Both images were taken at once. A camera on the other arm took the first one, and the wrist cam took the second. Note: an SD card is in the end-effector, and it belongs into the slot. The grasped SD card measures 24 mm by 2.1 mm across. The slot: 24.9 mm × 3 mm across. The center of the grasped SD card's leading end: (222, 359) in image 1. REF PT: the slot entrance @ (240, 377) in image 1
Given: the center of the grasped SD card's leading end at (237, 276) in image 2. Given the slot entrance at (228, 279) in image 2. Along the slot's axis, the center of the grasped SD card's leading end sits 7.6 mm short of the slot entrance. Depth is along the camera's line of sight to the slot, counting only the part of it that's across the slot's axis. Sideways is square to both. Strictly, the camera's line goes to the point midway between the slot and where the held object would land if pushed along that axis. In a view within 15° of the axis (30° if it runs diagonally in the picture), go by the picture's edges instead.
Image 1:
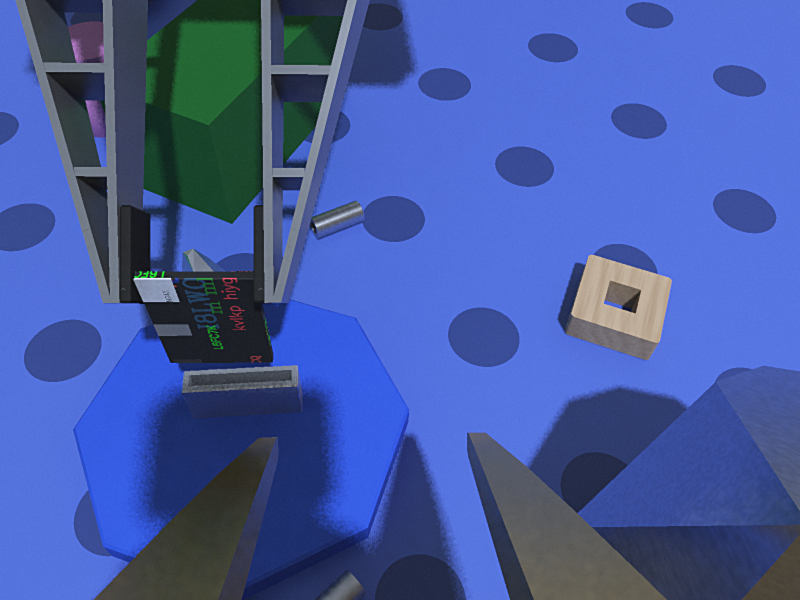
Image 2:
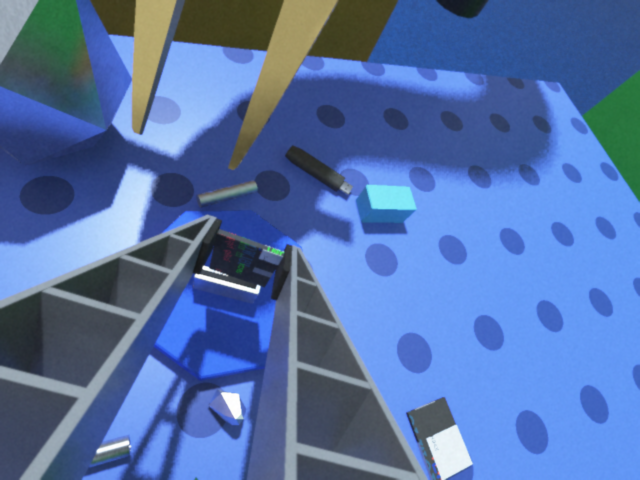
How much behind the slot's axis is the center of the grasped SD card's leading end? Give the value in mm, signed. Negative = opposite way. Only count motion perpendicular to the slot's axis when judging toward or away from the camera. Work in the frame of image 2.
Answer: -0.5
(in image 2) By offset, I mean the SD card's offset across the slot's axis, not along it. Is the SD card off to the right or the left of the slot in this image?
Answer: The right
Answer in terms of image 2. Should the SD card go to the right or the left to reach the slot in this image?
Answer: The left
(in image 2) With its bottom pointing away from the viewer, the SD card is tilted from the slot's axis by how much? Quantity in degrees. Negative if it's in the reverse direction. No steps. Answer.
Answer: 0
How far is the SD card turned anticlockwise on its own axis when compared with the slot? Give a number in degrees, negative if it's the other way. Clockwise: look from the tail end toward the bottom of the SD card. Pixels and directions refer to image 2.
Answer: -3
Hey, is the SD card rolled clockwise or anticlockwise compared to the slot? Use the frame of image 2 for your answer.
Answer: Clockwise
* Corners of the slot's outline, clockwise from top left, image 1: (189, 375), (291, 369), (291, 380), (187, 386)
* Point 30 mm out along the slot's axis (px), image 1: (218, 305)
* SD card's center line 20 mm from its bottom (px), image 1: (206, 309)
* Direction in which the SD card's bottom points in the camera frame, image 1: [-0.03, 0.60, 0.80]
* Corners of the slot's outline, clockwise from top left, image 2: (201, 268), (257, 283), (256, 290), (199, 274)
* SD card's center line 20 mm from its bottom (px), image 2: (245, 256)
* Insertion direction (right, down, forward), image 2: [-0.33, 0.44, 0.83]
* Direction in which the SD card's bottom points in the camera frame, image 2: [-0.33, 0.44, 0.83]
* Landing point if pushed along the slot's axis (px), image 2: (235, 282)
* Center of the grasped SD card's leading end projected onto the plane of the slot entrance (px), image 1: (228, 375)
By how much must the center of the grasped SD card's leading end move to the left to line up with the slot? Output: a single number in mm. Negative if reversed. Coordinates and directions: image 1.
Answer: -2.6
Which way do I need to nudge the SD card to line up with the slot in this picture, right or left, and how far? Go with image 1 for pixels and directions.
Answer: Right, 2.6 mm
